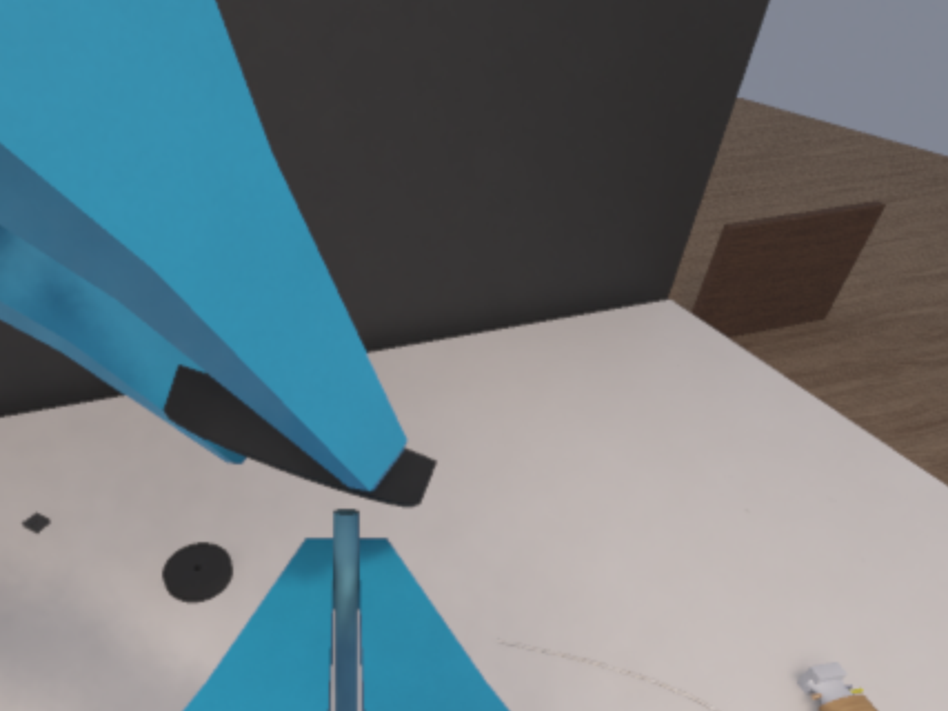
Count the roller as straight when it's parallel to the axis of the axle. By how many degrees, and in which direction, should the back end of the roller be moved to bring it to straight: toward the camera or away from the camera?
5°, toward the camera

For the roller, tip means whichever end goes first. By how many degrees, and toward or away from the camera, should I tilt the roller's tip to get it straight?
5 degrees, away from the camera.

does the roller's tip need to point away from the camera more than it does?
yes

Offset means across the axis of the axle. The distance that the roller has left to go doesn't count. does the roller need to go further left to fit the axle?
no

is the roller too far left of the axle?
yes

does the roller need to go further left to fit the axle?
no

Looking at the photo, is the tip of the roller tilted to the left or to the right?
To the left.

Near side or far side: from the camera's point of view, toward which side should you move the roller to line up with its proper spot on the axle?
Far side

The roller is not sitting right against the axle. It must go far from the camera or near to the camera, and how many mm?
Far from the camera, by 5.1 mm.

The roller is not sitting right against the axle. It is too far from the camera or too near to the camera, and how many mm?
Too near to the camera, by 5.1 mm.
